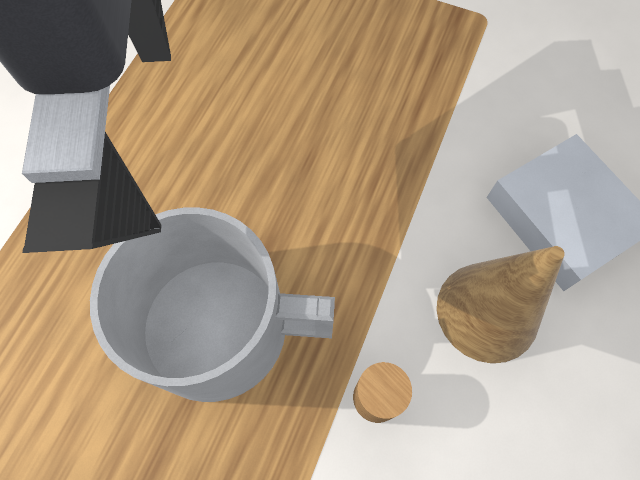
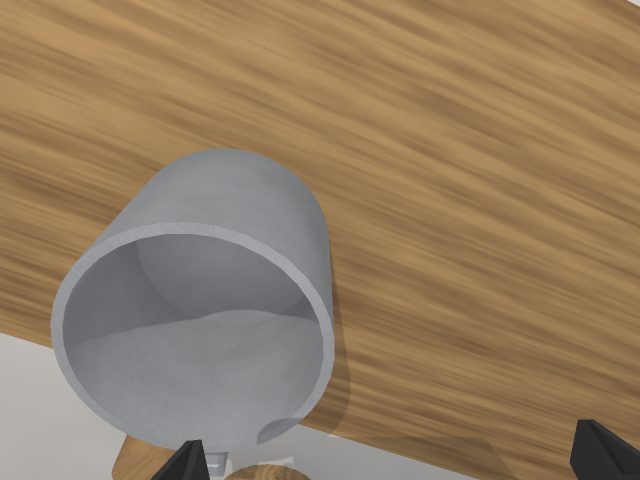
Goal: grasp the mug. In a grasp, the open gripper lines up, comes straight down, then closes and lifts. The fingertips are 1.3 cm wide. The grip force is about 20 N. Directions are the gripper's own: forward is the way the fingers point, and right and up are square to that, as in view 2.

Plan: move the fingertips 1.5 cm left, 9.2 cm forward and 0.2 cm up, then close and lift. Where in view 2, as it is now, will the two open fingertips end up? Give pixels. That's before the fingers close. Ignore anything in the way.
(213, 263) and (425, 250)

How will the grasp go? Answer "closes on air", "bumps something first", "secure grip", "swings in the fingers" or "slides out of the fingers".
secure grip

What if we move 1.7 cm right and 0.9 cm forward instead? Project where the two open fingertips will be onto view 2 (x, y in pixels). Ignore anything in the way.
(283, 425) and (628, 407)
